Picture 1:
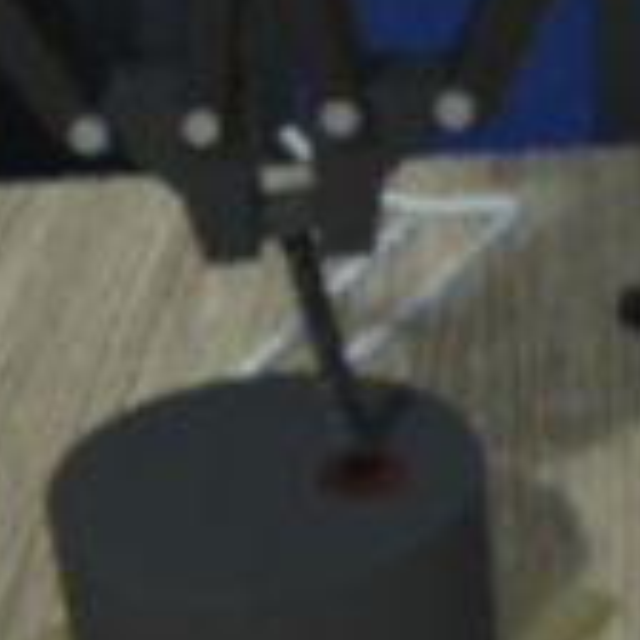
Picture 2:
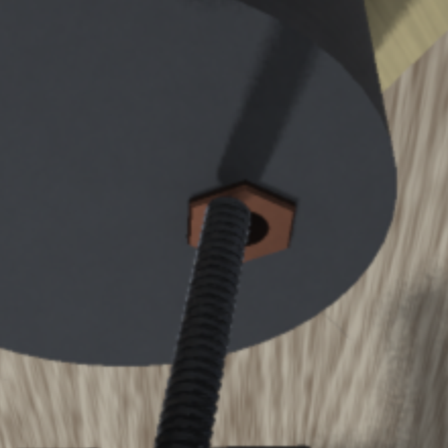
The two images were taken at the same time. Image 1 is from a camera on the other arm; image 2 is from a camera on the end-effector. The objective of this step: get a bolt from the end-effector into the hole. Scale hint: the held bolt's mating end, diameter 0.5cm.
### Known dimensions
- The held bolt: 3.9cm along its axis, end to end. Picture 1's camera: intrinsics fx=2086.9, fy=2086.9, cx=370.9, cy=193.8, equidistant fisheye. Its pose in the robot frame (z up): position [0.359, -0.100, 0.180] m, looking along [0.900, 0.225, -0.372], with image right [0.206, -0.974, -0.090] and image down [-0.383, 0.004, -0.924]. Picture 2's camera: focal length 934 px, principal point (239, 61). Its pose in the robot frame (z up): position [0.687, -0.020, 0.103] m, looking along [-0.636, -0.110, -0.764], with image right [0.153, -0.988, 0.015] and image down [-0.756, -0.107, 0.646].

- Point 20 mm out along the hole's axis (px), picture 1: (348, 340)
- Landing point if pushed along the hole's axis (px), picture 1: (355, 450)
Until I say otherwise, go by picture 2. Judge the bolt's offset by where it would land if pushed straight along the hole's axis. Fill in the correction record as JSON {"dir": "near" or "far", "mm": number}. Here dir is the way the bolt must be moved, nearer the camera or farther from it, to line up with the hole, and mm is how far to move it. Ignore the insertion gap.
{"dir": "far", "mm": 5}
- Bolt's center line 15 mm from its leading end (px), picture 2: (204, 330)
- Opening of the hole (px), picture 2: (240, 228)
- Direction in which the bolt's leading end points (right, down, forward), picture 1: [0.24, 0.90, 0.35]
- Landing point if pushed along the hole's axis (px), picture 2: (228, 198)
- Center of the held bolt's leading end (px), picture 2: (228, 210)
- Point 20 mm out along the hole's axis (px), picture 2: (244, 393)
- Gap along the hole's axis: 2 mm
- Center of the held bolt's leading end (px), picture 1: (354, 440)
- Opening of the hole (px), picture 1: (362, 467)
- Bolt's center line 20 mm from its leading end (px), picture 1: (318, 316)
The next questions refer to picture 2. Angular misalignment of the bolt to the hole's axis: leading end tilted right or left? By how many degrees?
Right, 9°
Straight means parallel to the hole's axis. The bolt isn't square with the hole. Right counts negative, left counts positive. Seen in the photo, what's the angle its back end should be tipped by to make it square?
-9°
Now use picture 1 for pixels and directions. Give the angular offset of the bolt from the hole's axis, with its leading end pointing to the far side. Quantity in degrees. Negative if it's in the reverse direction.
-1
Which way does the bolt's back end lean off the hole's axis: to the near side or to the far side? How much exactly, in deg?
Far side, 1°
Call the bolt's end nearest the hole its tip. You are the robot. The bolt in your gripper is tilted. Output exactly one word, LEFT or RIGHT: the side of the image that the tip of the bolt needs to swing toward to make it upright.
LEFT
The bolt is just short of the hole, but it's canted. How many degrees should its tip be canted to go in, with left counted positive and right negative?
+9°
